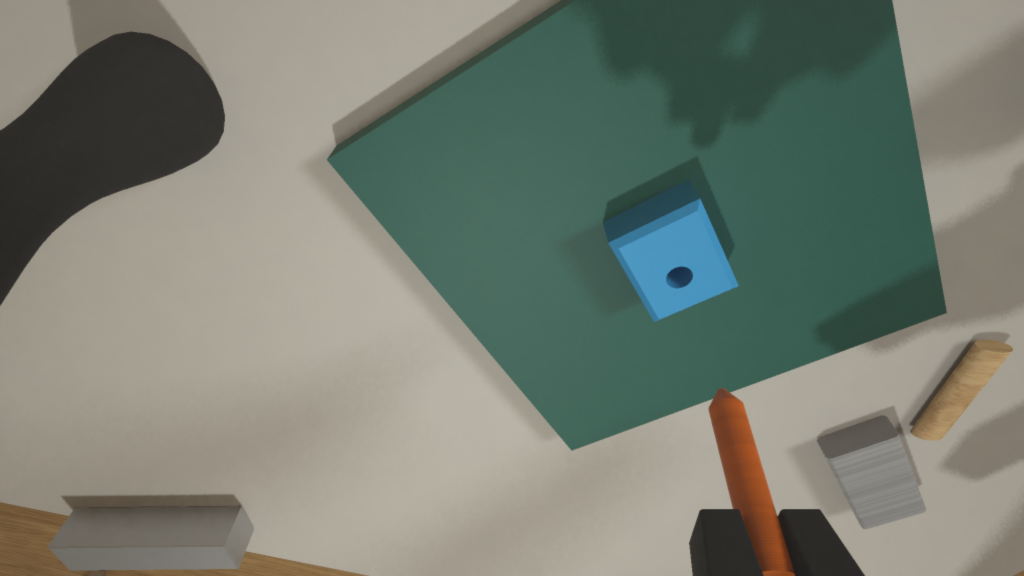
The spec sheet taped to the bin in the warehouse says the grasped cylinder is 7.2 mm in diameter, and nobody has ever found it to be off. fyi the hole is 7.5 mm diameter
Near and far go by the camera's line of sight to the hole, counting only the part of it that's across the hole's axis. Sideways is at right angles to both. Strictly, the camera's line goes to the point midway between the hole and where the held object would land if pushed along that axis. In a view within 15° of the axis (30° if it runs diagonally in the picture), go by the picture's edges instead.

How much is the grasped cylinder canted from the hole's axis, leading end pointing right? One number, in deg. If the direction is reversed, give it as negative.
+6

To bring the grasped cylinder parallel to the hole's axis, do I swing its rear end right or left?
Right

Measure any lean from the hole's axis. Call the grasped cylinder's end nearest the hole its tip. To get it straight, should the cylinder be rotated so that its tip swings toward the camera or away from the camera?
Away from the camera

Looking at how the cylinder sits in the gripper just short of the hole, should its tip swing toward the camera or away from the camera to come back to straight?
Its tip should swing 7° away from the camera.

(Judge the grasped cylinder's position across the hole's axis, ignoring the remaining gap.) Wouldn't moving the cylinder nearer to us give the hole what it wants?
No

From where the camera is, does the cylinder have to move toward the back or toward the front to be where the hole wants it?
back
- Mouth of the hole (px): (679, 277)
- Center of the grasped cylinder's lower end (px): (721, 390)
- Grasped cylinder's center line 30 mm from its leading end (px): (759, 531)
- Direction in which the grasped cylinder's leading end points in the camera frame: [0.04, -0.71, 0.70]
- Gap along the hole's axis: 43.4 mm
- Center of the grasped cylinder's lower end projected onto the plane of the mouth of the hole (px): (673, 276)
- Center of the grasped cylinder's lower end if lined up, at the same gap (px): (728, 391)
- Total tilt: 10°
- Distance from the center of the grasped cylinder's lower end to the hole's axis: 1.7 mm
